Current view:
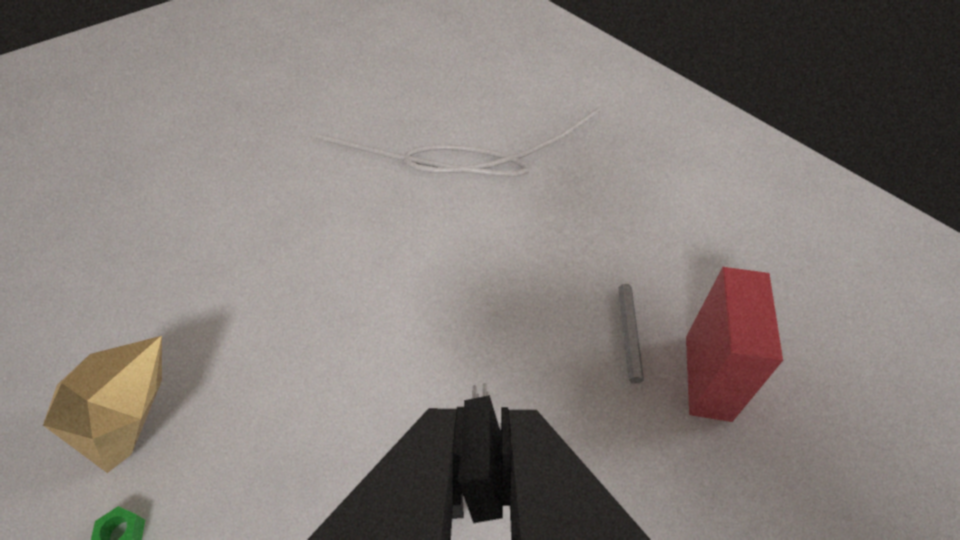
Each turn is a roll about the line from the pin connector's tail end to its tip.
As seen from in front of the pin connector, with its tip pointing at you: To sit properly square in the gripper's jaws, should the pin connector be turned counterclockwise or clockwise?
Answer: counterclockwise
